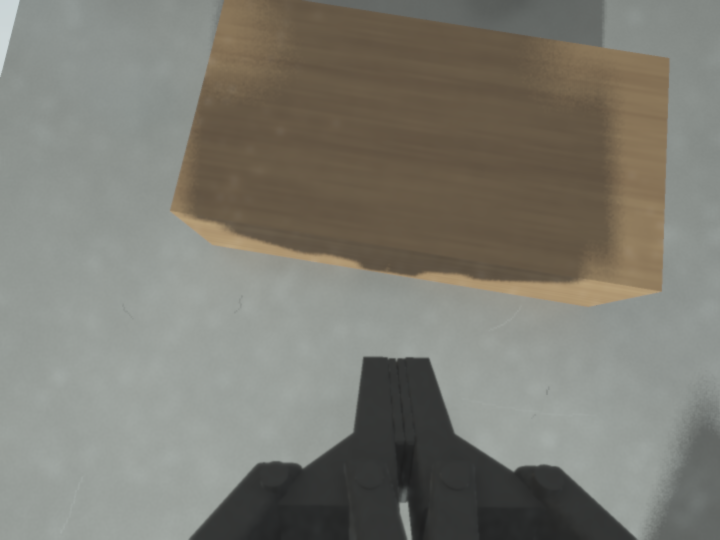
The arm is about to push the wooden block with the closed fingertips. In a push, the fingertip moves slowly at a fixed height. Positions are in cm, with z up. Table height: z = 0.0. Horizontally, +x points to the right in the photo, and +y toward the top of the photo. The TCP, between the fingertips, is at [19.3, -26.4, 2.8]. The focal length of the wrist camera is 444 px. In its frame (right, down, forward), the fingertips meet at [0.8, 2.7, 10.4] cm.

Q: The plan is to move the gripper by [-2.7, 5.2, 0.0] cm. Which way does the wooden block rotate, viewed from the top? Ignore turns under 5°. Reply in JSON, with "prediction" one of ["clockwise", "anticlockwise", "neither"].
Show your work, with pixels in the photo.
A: The push goes from [393, 387] to [286, 176].
In the photo, it goes mostly up.
The center of mass is at [421, 159]. Projected to the push's height, it's at [427, 141].
The push's line passes left of the center of mass.
Pushing up, left of the center of mass, turns it clockwise.
Answer: {"prediction": "clockwise"}

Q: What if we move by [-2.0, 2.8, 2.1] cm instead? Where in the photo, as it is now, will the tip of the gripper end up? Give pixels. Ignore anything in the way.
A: [302, 251]

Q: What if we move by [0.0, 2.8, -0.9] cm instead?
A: [388, 275]

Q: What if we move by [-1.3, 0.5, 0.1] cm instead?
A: [337, 367]

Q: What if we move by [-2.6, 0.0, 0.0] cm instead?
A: [283, 387]
